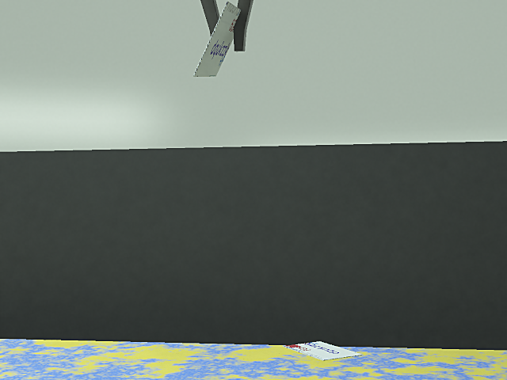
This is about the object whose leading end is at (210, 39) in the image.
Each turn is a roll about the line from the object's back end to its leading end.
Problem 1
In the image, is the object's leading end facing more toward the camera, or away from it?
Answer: Toward
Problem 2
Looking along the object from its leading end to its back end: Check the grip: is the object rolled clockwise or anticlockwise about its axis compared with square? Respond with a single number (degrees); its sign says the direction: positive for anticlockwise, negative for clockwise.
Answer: -27.7
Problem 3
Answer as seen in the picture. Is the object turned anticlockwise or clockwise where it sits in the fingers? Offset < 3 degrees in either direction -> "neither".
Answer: Clockwise
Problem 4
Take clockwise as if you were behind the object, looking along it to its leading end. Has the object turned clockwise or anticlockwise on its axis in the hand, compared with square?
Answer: Anticlockwise
